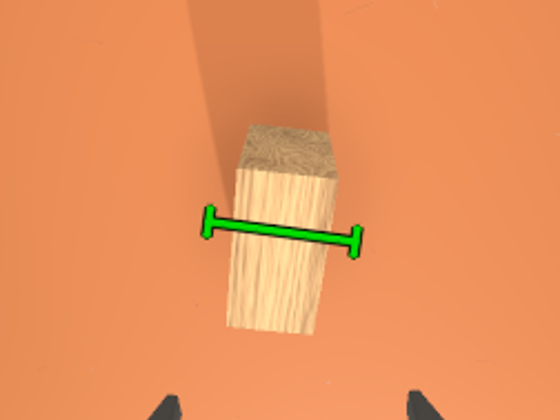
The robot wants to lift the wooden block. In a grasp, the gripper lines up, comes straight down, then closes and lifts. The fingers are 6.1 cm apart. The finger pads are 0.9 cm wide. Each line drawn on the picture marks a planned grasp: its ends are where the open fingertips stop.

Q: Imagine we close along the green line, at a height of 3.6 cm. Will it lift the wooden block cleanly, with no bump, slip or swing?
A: Yes
